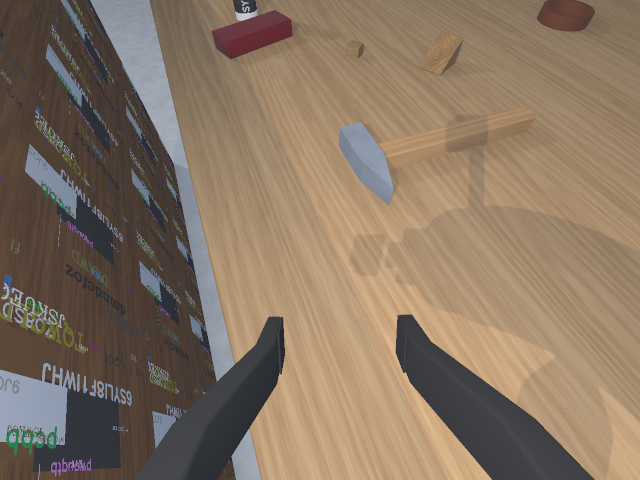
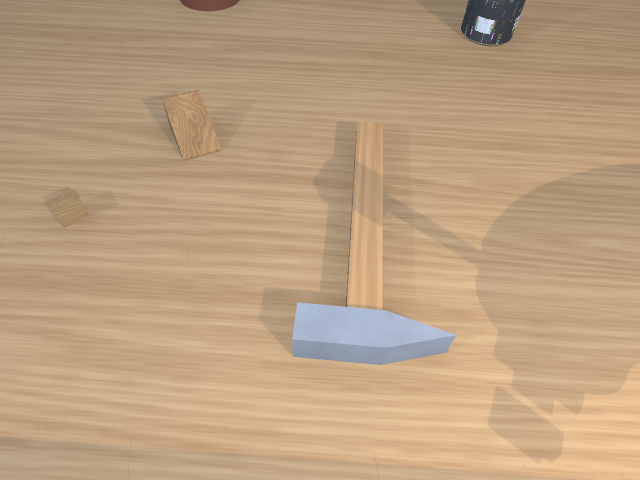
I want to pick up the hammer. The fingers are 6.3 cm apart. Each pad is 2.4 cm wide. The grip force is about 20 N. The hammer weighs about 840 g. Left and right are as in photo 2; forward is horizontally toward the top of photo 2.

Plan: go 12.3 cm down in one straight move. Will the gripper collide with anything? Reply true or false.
true
